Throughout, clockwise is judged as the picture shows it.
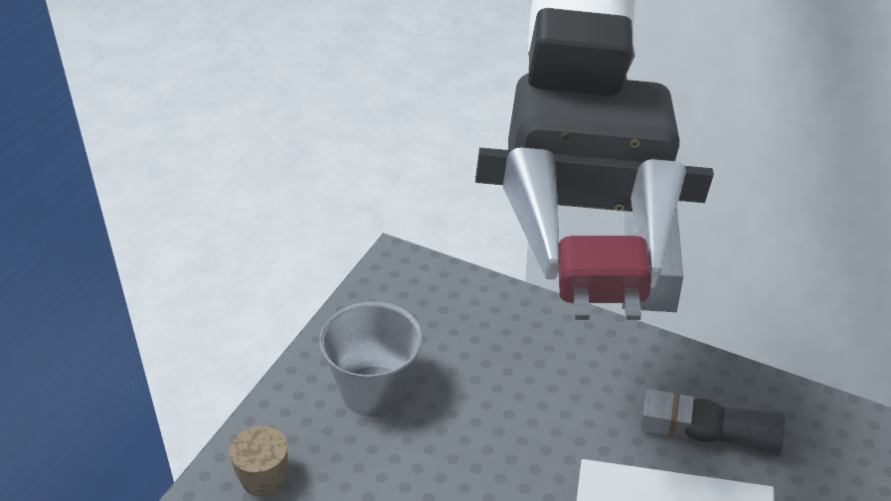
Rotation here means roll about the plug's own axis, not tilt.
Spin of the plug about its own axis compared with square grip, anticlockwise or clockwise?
anticlockwise
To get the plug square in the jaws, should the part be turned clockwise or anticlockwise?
clockwise
